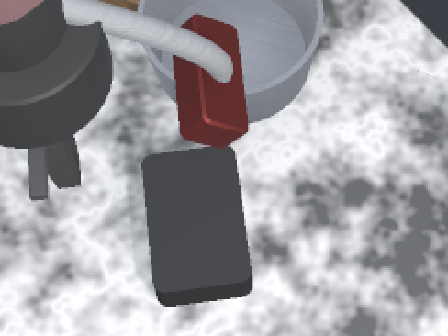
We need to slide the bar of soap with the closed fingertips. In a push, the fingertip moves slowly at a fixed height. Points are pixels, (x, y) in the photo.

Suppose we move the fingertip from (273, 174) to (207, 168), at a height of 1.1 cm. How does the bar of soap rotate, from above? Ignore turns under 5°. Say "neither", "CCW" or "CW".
CCW
